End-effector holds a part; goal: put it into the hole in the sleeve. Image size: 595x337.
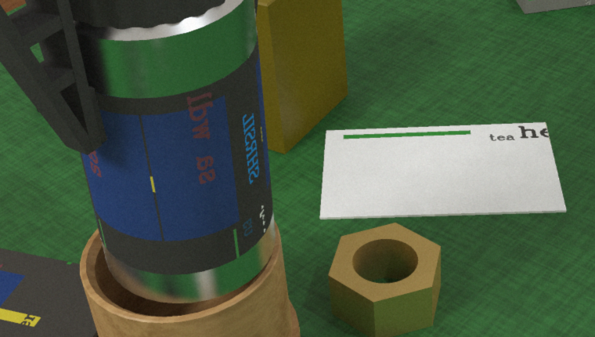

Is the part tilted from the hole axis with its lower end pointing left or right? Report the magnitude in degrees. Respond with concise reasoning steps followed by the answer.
Lower end at (191, 246)
50 mm back along its center line: (166, 95)
If it were straight, that would be at (159, 91)
The difference has a component of 6.1 px right
At about 4.17 px/mm, that's 6.1 / 4.17 = 1.5 mm
Its top leans asin(1.5 / 50) = 2° that way, so its lower end points left
Final answer: 2° left

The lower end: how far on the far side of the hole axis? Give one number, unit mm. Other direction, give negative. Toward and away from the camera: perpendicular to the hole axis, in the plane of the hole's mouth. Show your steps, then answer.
Lower end at (191, 246), hole at (180, 249)
Gap along the axis ≈ 1.2 mm
Pushed straight in, it lands at (192, 250)
Its miss has a component of 3.6 px towards the camera
Scale that way ≈ 2.35 px/mm
Offset = 3.6 / 2.35 = 1.5 mm
Final answer: -1.5

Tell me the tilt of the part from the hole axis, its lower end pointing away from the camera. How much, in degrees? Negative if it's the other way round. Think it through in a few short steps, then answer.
Lower end at (191, 246)
50 mm back along its center line: (166, 95)
If it were straight, that would be at (159, 91)
The difference has a component of 4.4 px towards the camera
At about 2.16 px/mm, that's 4.4 / 2.16 = 2.0 mm
Its top leans asin(2.0 / 50) = 2° that way, so its lower end points away from the camera
Final answer: 2
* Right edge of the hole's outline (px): (265, 230)
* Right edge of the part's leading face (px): (266, 232)
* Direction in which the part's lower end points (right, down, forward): [0.05, 0.77, 0.64]
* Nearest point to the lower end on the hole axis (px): (179, 245)
